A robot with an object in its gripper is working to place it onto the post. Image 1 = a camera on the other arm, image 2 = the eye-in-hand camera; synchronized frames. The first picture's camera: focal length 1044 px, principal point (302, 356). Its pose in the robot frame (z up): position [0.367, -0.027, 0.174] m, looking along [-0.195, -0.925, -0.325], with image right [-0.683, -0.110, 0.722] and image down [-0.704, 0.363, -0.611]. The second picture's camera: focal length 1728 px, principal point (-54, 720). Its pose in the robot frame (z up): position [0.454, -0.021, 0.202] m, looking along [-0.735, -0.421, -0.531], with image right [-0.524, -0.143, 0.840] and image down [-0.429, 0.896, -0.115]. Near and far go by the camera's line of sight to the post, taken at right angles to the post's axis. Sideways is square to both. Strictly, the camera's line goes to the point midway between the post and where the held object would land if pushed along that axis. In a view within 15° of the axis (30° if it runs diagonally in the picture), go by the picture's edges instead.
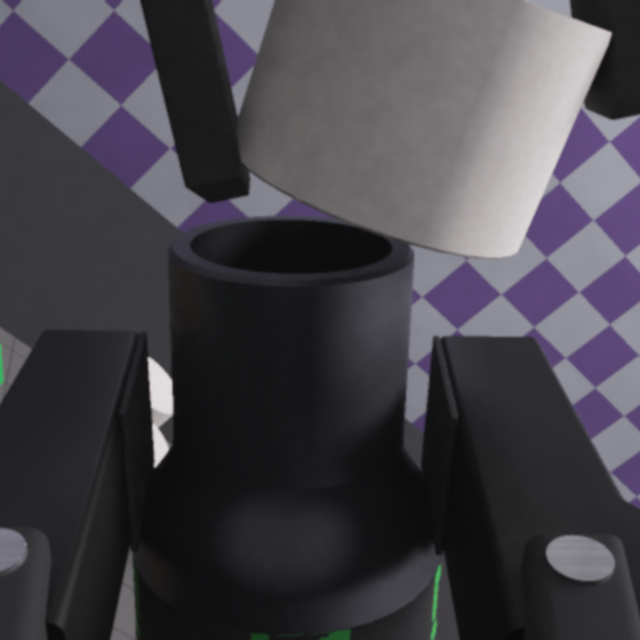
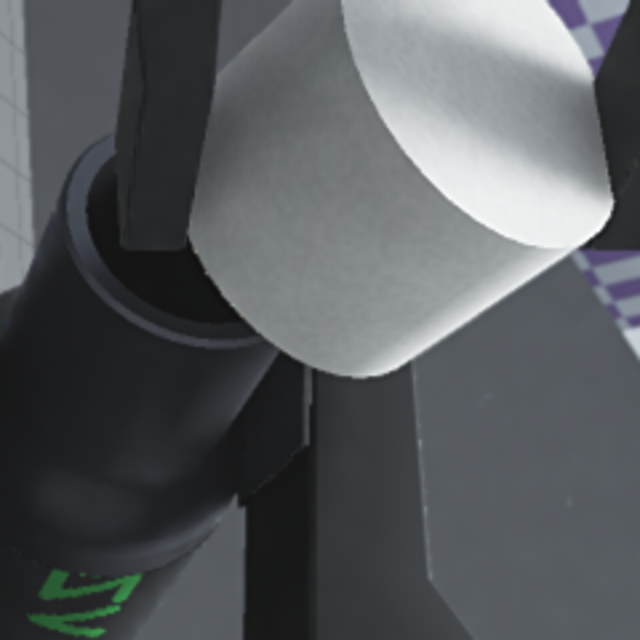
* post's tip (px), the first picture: (291, 244)
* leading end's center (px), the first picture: (374, 194)
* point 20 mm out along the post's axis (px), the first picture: (294, 15)
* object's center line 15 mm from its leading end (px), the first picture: (437, 25)
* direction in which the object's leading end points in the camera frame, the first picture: [-0.32, 0.87, 0.37]
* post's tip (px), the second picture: (194, 228)
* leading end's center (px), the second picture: (304, 227)
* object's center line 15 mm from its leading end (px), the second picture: (443, 114)
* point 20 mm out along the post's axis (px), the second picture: (290, 49)
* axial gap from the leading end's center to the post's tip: 5.3 mm
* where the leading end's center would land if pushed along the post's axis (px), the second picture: (279, 268)
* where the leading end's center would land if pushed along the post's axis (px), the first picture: (371, 253)
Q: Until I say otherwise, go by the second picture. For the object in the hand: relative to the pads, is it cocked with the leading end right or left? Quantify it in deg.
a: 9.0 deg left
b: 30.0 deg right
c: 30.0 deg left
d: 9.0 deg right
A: c
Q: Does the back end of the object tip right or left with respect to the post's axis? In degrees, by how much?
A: right, 16.5 deg
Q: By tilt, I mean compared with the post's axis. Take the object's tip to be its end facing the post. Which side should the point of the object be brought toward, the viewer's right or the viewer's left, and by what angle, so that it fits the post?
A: The viewer's right, 16.5°
